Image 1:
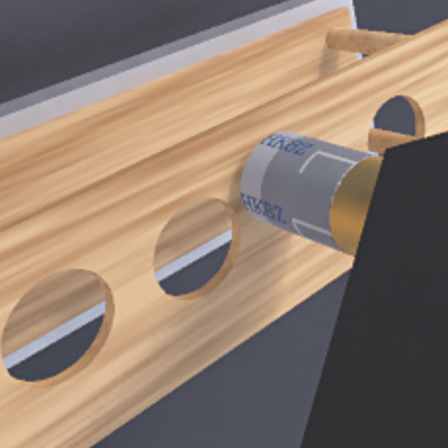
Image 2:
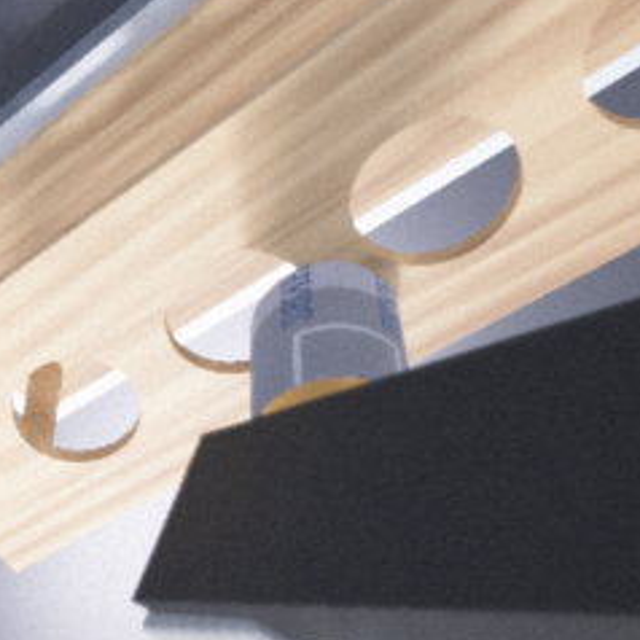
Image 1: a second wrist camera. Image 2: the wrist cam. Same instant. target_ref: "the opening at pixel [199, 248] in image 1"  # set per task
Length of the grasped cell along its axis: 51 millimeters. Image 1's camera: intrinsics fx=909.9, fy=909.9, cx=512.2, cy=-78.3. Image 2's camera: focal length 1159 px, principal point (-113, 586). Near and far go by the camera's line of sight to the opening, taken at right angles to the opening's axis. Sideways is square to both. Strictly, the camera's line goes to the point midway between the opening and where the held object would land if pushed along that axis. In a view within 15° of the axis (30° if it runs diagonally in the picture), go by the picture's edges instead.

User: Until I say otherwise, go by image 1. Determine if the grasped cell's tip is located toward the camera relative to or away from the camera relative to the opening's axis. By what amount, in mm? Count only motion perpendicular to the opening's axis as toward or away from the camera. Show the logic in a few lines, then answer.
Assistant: Image 1: tip at (276, 175), opening at (199, 248)
Image 2: tip at (323, 323), opening at (434, 194)
Let g be the gap along the axis, d the offset away from image 1's camera, and s the offset downward in image 1
s ≈ -13.5 mm
In image 1 it looks 6.0 mm out along the axis: 0.6 g + 0.8 d + 0.06 s = 6.0
In image 2 it looks 8.2 mm out along the axis: 0.48 g - 0.4 d - 0.78 s = 8.2
Solving: g = 1.4 mm, d = 7.5 mm
Answer: Away, 7.5 mm
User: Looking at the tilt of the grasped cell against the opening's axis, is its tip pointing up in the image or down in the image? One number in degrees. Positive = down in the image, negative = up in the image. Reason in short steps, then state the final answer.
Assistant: Tip at (276, 175)
10 mm back along its center line: (318, 189)
If it were straight, that would be at (317, 187)
The difference has a component of 1.8 px down in the image
At about 6.89 px/mm, that's 1.8 / 6.89 = 0.3 mm
Its back end leans asin(0.3 / 10) = 2° that way, so its tip points up in the image
Answer: -2
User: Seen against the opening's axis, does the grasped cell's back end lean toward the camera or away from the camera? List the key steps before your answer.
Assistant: If it were straight, the grasped cell would be seen about 40° from end-on
It's seen about 42° from end-on
Its back end leans 42 - 40 = 2° away from the camera, so its tip points toward the camera
Answer: Away
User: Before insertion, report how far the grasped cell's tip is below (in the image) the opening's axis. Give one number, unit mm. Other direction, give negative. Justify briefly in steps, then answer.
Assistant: Tip at (276, 175), opening at (199, 248)
Gap along the axis ≈ 1.5 mm
Pushed straight in, it lands at (270, 173)
Its miss has a component of 93.1 px up in the image
Scale that way ≈ 6.92 px/mm
Offset = 93.1 / 6.92 = 13.5 mm
Answer: -13.5
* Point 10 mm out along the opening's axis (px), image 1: (239, 263)
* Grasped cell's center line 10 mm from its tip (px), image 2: (327, 377)
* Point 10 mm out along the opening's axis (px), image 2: (450, 248)
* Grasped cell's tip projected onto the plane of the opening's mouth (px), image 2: (322, 315)
